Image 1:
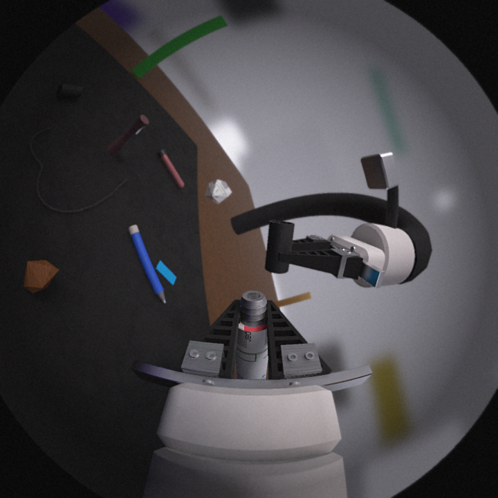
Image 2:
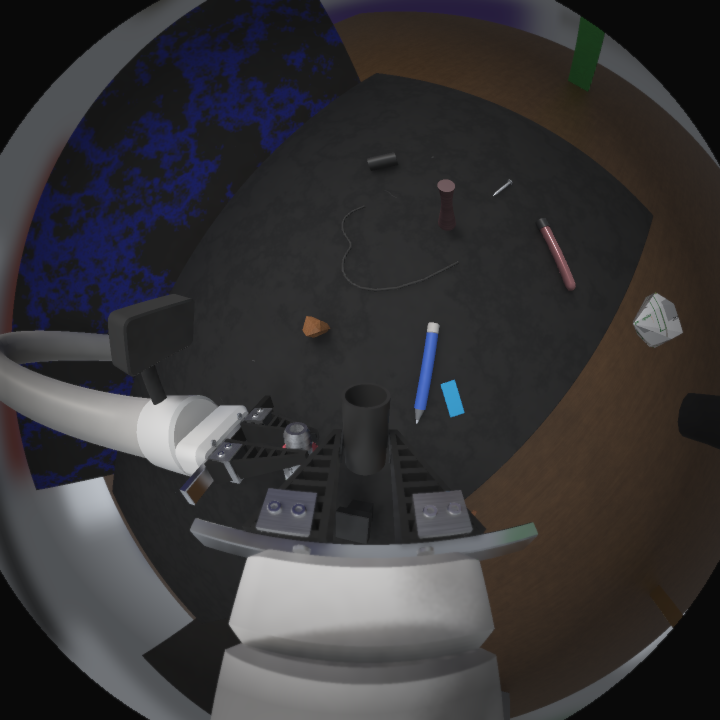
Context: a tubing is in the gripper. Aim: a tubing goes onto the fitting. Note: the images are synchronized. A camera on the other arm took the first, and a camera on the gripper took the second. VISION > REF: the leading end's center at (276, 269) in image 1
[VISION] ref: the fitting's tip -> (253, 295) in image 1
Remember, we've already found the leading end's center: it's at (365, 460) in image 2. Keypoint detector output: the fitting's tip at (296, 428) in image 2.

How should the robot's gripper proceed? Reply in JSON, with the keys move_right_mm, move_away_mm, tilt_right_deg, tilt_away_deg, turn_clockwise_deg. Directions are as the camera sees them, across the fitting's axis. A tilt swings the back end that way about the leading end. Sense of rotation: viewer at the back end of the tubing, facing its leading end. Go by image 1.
{"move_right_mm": -15.2, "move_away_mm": -44.8, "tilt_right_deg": -4, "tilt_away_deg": 1, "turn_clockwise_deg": 0}
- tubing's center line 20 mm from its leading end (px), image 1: (279, 245)
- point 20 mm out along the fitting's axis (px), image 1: (253, 264)
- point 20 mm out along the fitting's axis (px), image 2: (292, 399)
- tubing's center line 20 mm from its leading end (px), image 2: (365, 430)
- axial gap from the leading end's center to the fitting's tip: 0.08 cm
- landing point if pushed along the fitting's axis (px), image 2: (365, 461)
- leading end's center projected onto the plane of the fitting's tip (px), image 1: (276, 270)
